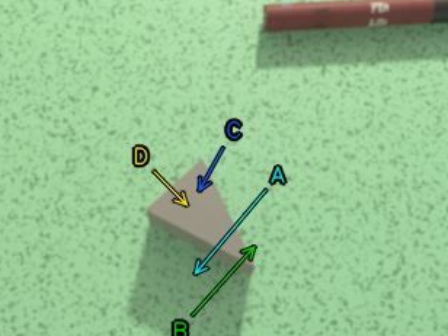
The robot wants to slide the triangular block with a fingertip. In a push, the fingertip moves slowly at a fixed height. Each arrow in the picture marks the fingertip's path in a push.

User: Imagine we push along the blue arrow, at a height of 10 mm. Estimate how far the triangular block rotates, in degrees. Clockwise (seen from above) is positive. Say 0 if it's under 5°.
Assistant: -29
